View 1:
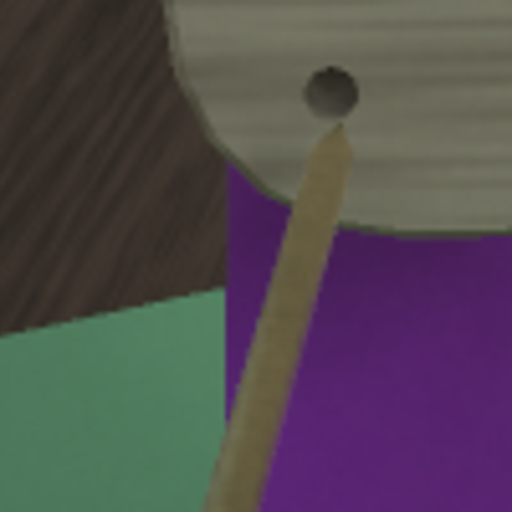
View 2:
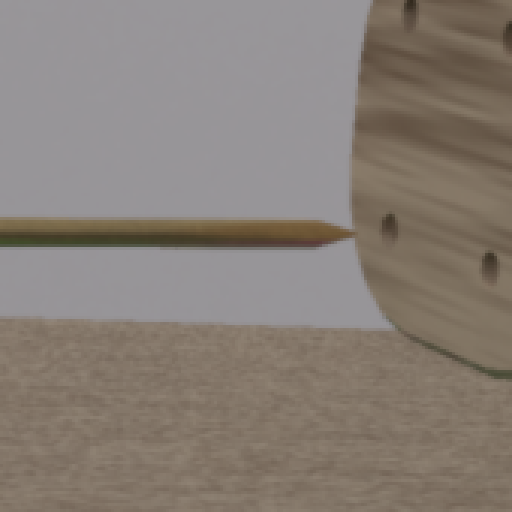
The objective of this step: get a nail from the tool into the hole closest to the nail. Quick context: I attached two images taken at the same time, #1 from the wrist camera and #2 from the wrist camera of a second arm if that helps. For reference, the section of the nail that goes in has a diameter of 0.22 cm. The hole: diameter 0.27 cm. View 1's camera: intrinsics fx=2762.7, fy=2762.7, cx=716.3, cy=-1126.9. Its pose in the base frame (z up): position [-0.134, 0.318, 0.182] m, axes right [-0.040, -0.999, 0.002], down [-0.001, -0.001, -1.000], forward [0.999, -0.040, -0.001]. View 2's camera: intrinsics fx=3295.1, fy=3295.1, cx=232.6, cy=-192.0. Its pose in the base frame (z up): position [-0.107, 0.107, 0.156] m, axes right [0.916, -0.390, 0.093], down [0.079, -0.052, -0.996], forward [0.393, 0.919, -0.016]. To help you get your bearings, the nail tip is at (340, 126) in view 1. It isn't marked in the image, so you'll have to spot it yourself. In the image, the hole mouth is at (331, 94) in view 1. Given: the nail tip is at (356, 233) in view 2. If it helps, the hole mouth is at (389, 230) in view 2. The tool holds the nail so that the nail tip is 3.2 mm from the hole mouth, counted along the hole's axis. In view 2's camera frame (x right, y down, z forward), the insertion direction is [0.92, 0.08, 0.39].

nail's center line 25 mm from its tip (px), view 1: (254, 429)
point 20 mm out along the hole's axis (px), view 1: (285, 299)
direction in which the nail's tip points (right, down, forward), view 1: [0.00, -0.03, 1.00]
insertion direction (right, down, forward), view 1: [-0.04, 0.00, 1.00]
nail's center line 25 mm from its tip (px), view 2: (40, 232)
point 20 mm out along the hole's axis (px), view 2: (146, 222)
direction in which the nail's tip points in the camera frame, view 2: [0.93, 0.05, 0.35]
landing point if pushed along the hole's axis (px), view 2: (393, 235)
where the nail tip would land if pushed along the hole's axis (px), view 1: (346, 97)
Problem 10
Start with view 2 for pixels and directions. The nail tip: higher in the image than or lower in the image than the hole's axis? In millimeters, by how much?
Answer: 0 mm
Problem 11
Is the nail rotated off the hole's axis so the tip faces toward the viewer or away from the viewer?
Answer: toward
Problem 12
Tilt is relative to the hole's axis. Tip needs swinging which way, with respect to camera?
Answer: Away from the camera.
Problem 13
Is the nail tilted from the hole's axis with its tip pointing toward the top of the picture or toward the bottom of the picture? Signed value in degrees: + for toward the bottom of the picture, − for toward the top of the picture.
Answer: -1
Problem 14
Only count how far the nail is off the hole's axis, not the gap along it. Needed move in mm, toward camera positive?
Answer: -1 mm
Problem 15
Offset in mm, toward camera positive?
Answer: 1 mm
